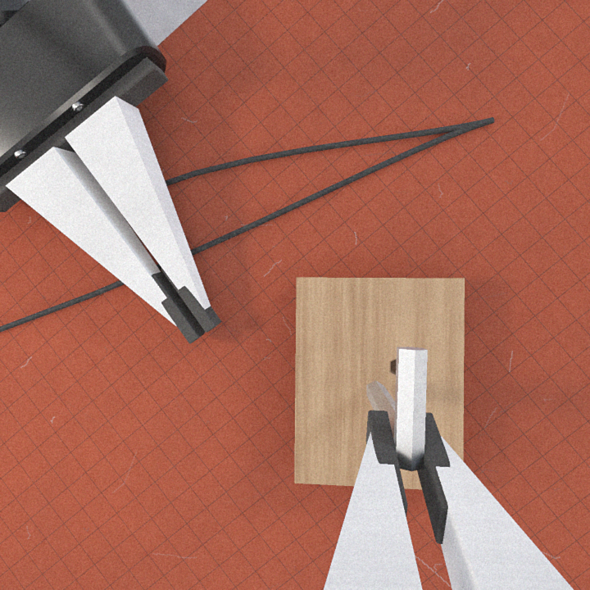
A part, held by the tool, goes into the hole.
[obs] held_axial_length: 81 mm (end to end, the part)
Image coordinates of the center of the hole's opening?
(399, 367)
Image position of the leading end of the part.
(375, 389)
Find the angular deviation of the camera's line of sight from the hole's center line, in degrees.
11°
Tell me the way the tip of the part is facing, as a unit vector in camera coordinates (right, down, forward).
[0.05, 0.00, 1.00]
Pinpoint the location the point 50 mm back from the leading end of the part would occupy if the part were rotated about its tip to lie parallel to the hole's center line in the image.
(385, 421)
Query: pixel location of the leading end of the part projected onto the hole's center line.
(401, 370)
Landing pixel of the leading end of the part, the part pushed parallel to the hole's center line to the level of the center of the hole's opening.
(374, 386)
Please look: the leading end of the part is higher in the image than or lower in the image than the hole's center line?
lower
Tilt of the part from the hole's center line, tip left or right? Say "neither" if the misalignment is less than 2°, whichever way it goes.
left
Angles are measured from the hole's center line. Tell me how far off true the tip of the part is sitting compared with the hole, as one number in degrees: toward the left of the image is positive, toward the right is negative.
3°
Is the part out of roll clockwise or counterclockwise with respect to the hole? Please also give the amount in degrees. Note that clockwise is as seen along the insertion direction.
clockwise, 1°
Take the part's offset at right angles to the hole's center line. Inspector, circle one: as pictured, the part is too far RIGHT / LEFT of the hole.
Left
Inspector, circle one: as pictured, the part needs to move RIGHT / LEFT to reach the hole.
Right
